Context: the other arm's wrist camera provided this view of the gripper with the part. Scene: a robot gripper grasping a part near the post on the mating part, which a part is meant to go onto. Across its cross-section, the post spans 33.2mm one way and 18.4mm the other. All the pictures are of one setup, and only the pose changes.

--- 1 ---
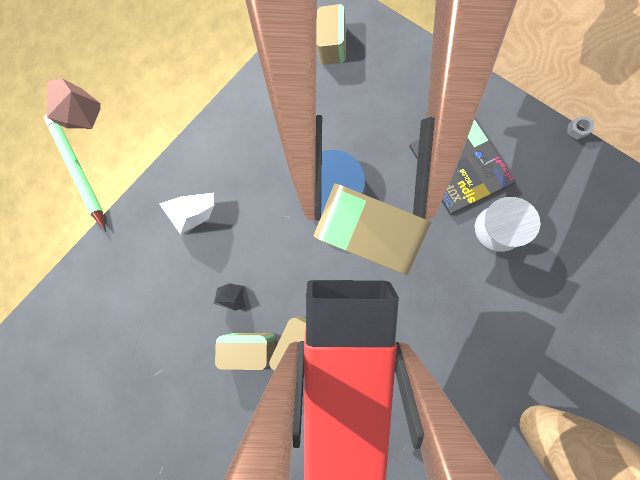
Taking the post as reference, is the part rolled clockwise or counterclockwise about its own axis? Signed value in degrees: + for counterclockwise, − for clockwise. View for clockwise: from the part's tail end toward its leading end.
-2.4
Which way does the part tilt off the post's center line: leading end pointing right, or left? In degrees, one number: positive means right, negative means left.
-20.2
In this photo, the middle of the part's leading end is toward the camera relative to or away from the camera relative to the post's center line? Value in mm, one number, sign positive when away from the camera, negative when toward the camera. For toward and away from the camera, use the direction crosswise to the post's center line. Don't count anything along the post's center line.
+5.1
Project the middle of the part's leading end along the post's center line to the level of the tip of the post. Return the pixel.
(357,284)

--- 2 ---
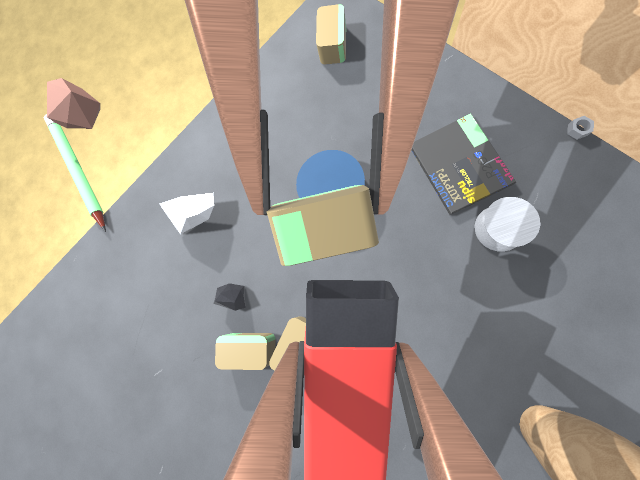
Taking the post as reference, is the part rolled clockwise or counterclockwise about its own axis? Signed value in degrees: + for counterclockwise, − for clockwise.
+1.1
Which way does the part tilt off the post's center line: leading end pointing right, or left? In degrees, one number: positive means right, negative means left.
+13.4
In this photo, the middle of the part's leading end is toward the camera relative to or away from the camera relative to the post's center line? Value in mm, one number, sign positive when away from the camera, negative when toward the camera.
+6.9
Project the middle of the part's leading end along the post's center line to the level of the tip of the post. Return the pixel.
(328,281)

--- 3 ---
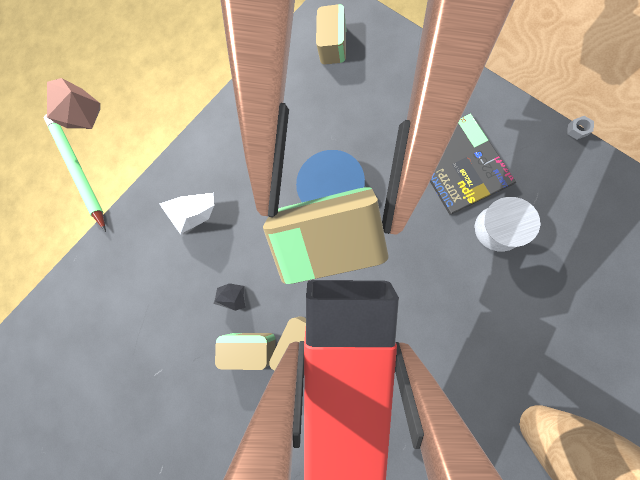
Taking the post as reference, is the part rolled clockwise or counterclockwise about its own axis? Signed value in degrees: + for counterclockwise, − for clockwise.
-2.5
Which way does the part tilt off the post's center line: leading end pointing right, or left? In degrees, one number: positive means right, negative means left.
+14.6
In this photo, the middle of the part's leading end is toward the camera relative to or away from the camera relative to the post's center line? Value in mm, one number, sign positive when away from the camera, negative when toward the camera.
-4.3
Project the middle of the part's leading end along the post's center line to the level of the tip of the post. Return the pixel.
(333,293)
